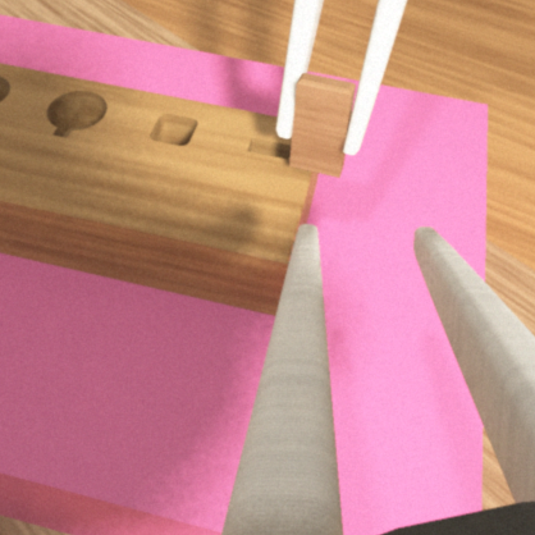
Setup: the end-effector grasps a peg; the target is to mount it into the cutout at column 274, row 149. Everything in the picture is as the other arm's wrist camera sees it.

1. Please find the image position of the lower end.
(316, 168)

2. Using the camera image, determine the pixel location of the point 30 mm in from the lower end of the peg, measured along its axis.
(325, 88)

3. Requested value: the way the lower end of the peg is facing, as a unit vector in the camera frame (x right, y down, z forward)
[-0.06, 0.79, 0.61]

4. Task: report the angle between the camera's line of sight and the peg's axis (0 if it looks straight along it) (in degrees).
49°

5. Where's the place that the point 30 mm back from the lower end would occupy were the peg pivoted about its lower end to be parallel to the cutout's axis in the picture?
(325, 95)

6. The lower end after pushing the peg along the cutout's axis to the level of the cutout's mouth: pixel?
(315, 173)

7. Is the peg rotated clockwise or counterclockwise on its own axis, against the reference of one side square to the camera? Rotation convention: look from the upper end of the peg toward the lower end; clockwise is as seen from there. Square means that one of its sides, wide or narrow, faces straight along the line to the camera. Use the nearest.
Clockwise

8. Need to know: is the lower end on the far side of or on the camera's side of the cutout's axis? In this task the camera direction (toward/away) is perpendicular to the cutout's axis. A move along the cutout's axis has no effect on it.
Camera's side

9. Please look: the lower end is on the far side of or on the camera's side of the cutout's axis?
Camera's side

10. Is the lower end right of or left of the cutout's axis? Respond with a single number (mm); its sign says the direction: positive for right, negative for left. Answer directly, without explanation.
14

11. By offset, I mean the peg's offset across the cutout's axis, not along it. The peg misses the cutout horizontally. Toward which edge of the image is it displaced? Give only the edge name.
right

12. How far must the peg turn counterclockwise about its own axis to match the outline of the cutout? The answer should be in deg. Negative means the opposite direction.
4

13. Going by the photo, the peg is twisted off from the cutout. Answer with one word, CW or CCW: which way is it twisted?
CW

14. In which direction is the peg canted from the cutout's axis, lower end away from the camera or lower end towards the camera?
Towards
